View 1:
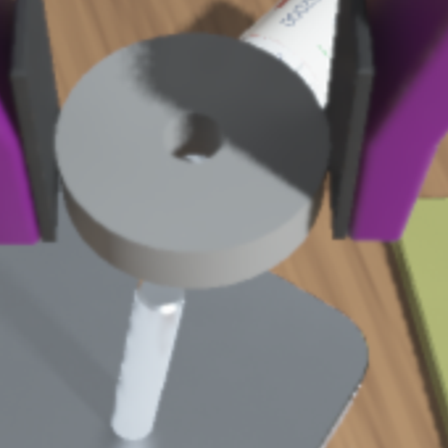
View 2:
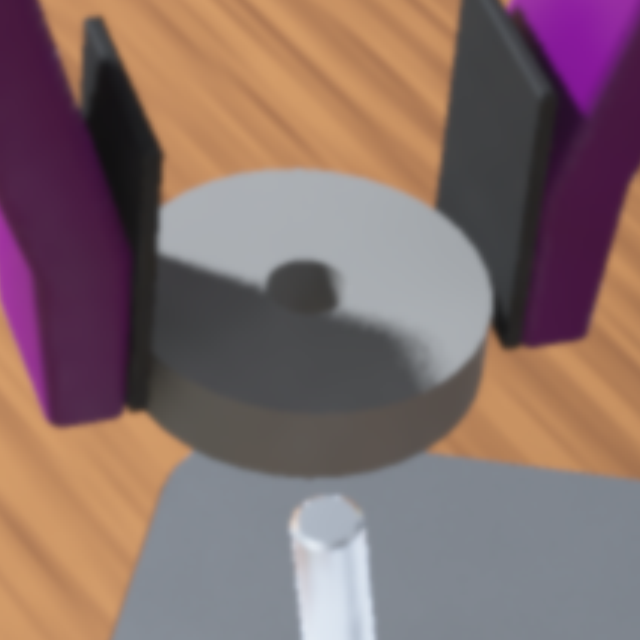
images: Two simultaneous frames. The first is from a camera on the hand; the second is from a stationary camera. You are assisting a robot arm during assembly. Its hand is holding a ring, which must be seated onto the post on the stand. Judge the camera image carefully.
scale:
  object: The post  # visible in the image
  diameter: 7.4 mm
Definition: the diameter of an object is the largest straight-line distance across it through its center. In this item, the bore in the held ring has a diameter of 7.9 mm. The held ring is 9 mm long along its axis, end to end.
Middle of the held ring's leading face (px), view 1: (193, 178)
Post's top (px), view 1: (161, 289)
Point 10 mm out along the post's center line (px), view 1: (170, 249)
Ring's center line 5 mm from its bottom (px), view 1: (193, 155)
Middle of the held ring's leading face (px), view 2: (300, 352)
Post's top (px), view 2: (327, 519)
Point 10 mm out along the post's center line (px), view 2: (321, 455)
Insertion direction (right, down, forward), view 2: [0.02, 0.71, 0.70]
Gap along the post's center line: 2.6 cm
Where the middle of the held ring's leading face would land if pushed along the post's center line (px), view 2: (317, 522)
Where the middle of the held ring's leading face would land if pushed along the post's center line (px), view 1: (168, 289)
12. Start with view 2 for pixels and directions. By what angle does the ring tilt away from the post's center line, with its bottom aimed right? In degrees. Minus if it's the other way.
-8
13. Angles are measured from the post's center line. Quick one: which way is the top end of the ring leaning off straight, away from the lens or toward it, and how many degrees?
Away from the lens, 5°
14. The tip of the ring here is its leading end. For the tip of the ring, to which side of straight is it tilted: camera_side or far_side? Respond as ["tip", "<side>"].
["tip", "camera_side"]
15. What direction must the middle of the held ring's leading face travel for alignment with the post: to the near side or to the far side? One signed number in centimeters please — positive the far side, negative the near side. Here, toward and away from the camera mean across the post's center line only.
0.0
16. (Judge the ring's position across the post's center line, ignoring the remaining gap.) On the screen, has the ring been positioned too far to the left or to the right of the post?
It has been positioned too far to the left.
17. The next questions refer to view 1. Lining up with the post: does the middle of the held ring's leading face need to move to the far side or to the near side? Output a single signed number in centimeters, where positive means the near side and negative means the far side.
0.0
